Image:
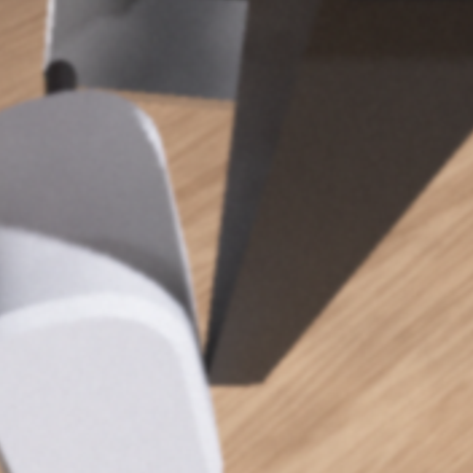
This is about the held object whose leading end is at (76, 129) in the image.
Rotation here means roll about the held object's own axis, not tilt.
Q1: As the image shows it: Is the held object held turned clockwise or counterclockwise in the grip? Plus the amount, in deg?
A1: Counterclockwise, 13 deg
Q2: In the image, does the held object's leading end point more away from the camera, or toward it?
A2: Away
